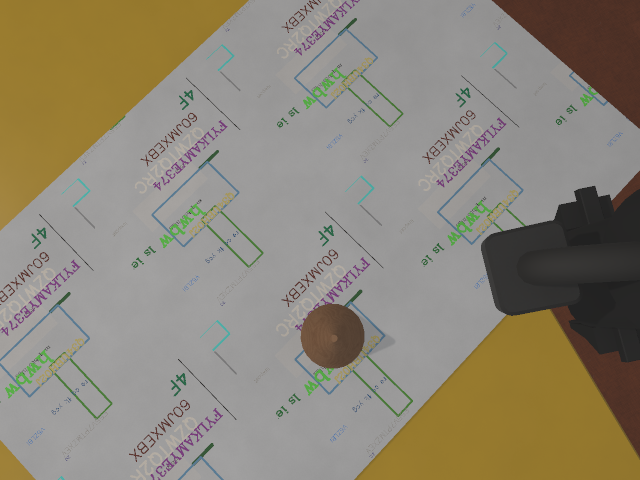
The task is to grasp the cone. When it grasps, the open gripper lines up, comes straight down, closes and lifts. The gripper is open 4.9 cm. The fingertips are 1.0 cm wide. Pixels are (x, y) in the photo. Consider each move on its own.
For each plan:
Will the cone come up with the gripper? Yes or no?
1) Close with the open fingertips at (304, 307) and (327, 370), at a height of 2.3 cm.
No
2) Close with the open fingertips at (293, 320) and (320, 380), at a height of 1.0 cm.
No
